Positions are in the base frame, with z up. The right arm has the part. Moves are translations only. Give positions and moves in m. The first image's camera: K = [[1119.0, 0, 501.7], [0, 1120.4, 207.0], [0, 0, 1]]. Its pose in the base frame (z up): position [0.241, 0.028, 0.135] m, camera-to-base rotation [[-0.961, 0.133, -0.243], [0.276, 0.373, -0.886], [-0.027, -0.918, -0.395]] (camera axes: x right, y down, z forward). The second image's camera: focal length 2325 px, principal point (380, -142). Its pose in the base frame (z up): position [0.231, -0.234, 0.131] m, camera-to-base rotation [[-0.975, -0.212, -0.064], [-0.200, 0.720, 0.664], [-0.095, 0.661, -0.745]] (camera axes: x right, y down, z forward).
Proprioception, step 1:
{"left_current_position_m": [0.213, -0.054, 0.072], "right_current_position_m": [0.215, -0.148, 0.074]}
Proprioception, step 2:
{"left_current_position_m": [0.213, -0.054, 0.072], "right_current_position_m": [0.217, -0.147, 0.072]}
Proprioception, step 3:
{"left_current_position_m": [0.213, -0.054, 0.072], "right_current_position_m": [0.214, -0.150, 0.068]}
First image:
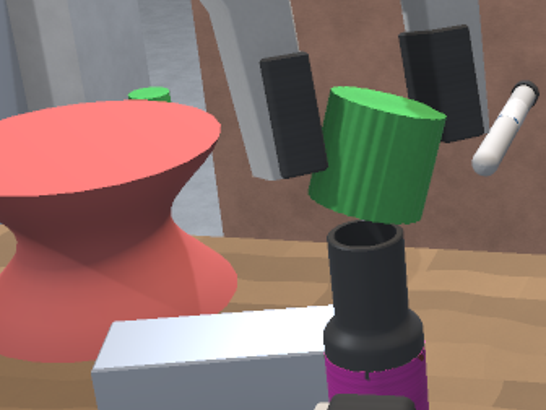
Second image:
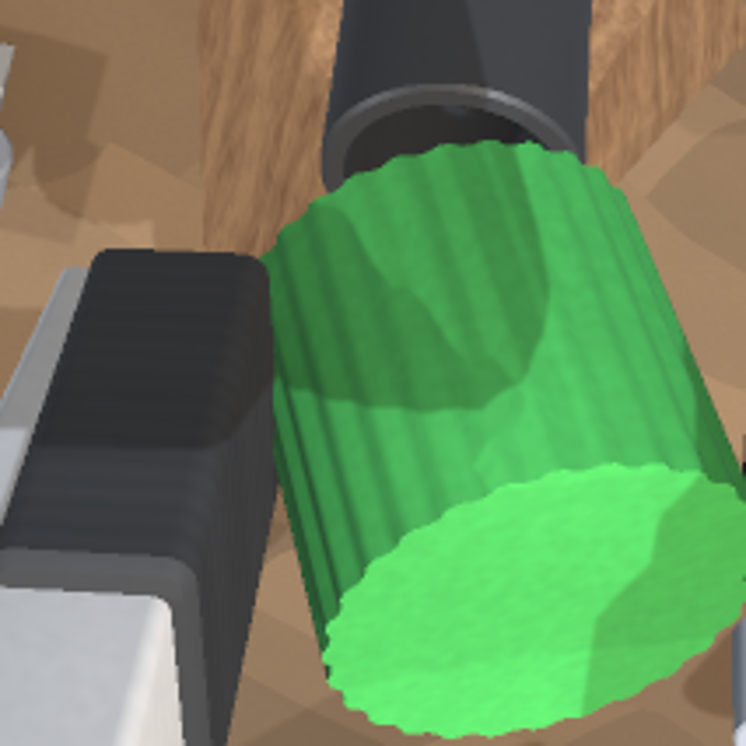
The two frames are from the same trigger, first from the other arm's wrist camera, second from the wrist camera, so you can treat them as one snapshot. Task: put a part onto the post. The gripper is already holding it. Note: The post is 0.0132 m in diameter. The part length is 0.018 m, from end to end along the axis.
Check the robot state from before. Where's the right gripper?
[0.214, -0.150, 0.068]
